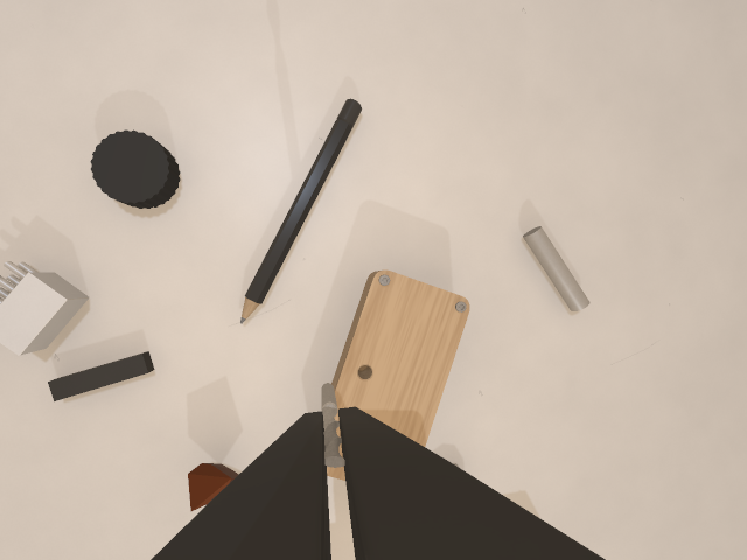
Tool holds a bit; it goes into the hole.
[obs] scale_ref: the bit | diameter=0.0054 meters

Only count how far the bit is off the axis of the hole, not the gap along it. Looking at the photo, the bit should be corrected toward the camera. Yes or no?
No

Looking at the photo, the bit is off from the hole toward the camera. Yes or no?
Yes

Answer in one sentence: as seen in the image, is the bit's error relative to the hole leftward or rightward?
Its error is leftward.

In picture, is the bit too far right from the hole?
No

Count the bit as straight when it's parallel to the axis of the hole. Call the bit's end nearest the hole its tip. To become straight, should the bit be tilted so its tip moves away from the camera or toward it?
It should be tilted so its tip moves toward the camera.

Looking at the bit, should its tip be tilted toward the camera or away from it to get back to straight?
toward

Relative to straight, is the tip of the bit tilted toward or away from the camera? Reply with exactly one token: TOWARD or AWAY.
AWAY
